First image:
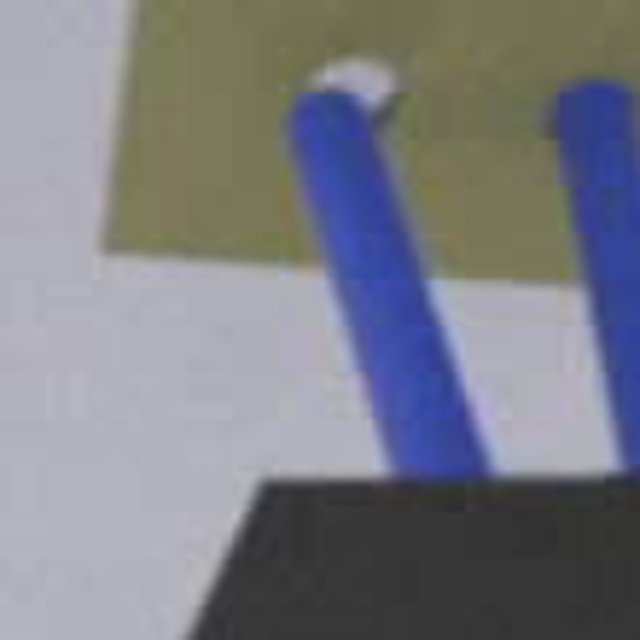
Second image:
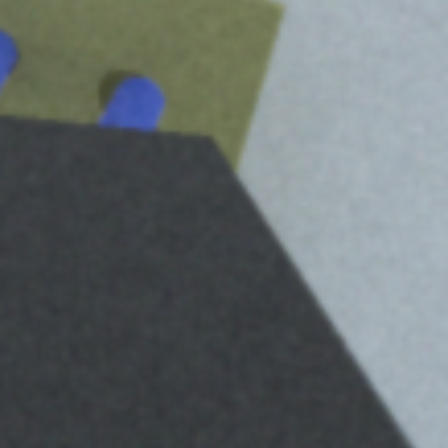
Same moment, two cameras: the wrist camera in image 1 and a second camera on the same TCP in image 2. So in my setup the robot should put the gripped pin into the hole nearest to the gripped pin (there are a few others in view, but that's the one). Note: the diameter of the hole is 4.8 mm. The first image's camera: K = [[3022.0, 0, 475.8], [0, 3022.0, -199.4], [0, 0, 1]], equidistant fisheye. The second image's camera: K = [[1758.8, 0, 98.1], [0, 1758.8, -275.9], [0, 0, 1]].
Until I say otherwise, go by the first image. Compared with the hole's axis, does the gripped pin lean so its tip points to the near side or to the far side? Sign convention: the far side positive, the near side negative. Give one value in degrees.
6

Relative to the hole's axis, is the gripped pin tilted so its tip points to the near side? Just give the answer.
No

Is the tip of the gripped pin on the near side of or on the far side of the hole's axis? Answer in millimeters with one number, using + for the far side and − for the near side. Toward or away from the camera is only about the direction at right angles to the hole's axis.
0.0

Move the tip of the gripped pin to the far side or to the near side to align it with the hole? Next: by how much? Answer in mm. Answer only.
0.0 mm

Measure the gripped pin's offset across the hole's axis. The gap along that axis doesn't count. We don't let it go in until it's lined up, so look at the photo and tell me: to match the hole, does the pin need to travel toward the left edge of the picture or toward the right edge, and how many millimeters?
Toward the right edge, 1.6 mm

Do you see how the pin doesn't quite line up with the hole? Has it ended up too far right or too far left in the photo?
It's ended up too far left.

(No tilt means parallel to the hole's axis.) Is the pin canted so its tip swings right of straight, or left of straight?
Left
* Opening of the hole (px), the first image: (353, 98)
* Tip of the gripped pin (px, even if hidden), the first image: (324, 116)
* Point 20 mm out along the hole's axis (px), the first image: (383, 356)
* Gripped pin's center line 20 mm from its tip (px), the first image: (397, 338)
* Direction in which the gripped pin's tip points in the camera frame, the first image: [-0.21, -0.43, 0.88]
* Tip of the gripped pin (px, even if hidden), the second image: (140, 99)
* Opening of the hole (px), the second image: (123, 96)
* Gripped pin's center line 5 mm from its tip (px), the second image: (132, 114)
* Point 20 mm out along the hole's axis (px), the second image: (118, 137)
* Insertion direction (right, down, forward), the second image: [0.04, 0.04, 1.00]
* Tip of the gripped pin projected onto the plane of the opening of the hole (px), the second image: (140, 97)
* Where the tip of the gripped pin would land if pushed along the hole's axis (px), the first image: (322, 102)
